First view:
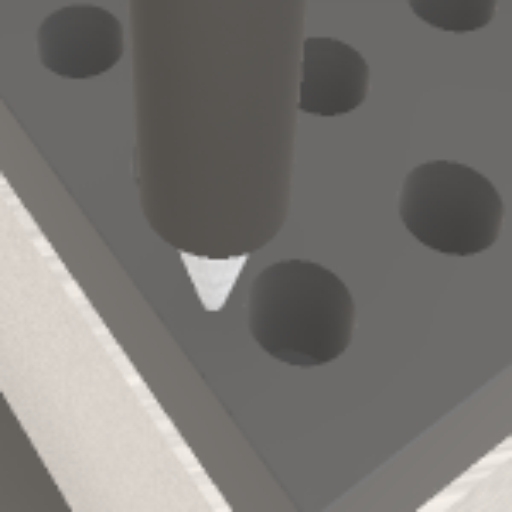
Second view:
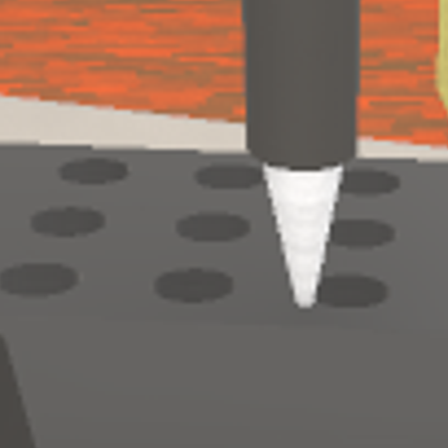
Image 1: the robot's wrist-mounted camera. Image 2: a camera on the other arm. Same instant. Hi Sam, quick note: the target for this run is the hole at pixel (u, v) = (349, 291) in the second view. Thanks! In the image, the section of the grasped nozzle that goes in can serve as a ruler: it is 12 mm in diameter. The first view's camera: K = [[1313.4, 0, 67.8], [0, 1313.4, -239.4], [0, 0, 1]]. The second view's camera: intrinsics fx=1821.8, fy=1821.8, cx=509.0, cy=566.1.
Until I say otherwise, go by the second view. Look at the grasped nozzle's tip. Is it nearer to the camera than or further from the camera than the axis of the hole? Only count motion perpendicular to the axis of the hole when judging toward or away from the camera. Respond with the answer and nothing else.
Nearer
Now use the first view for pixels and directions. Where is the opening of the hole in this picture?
[300, 311]
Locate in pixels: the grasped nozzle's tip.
[212, 301]
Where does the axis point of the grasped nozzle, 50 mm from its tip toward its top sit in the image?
[216, 32]
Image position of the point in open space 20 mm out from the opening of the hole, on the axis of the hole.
[309, 219]
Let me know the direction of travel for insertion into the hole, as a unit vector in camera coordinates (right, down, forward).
[0.06, 0.76, 0.65]
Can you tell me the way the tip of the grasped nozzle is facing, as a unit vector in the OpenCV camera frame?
[0.06, 0.76, 0.65]
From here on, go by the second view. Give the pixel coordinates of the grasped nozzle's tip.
[304, 302]
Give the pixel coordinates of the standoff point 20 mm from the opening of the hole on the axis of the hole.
[349, 166]
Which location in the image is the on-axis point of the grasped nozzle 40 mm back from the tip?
[301, 36]
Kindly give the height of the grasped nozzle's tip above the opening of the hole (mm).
1 mm
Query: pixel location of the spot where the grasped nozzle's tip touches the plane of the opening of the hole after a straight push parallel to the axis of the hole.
[305, 311]
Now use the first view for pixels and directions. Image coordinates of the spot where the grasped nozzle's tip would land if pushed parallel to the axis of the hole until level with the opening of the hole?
[212, 307]
